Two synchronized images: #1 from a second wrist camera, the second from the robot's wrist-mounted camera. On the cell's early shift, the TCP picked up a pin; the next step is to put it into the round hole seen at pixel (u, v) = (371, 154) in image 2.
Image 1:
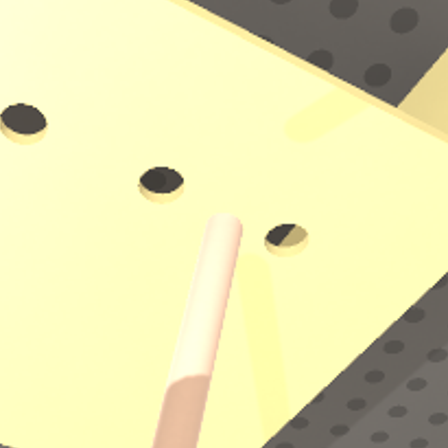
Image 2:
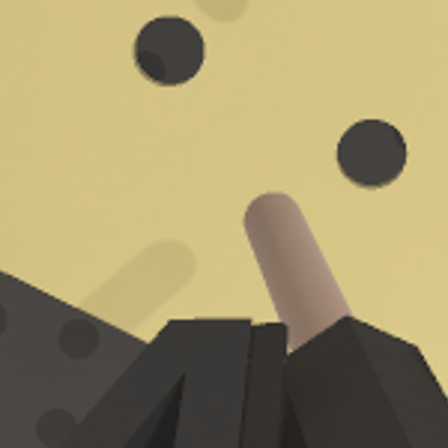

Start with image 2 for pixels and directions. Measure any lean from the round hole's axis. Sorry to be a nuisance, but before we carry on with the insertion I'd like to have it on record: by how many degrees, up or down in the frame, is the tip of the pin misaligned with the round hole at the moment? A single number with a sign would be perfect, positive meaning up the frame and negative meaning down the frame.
+3°

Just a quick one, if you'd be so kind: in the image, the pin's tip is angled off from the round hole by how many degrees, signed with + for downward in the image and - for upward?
-3°

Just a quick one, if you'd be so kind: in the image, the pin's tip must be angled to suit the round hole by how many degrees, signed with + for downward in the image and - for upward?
+3°

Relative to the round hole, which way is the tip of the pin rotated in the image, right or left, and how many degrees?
Left, 10 degrees

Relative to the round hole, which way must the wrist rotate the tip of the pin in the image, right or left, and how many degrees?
Right, 10 degrees

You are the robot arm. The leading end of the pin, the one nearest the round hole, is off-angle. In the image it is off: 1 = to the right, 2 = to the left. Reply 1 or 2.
2

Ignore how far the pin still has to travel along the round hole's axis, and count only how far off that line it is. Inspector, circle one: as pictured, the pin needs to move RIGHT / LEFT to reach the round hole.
Right

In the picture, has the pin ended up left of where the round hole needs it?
Yes

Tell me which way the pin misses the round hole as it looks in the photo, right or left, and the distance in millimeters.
Left, 7.5 millimeters

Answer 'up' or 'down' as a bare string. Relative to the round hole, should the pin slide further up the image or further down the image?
up

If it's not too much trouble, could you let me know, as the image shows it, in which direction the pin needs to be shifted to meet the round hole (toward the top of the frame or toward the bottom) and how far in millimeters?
Toward the top of the frame, 3.2 mm

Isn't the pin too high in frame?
No
